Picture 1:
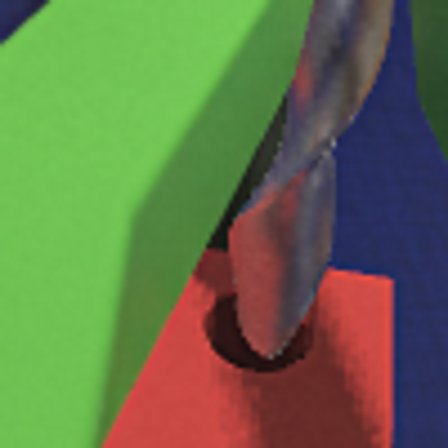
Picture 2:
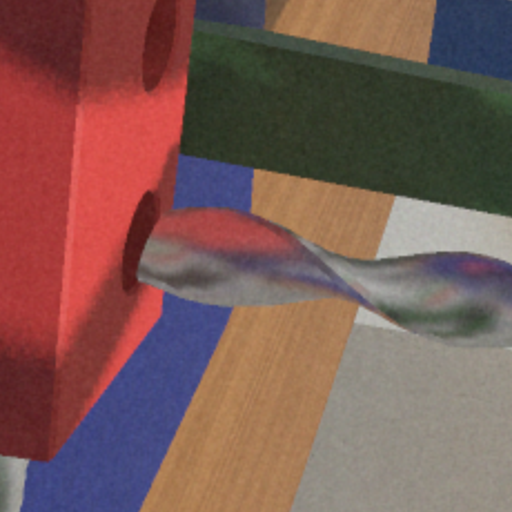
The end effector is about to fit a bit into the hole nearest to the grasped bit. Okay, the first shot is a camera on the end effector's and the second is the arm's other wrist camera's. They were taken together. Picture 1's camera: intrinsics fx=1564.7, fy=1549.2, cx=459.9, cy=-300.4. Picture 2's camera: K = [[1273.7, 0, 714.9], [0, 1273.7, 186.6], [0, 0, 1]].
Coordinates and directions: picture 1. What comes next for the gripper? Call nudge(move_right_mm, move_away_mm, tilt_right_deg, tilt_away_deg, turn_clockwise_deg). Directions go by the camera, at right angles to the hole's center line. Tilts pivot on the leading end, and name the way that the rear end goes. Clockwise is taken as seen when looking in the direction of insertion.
nudge(0.0, 0.2, 0, 0, 0)
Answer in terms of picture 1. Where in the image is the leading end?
(260, 319)
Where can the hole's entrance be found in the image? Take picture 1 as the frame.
(258, 328)
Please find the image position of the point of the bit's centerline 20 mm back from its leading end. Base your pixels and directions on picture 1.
(299, 167)
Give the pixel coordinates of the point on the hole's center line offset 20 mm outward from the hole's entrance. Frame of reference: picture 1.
(296, 176)
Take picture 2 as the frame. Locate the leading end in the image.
(154, 244)
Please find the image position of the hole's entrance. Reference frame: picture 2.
(141, 241)
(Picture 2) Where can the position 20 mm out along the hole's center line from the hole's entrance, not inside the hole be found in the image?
(330, 275)
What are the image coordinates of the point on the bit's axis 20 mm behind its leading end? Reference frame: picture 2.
(343, 277)
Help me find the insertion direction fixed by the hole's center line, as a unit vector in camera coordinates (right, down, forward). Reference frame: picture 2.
[-0.97, -0.19, -0.16]
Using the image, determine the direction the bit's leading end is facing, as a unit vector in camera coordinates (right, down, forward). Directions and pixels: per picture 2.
[-0.97, -0.19, -0.16]
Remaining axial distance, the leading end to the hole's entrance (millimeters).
1.4 mm
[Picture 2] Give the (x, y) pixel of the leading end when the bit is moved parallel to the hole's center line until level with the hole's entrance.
(141, 241)
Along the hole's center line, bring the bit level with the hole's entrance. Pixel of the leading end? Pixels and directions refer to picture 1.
(257, 329)
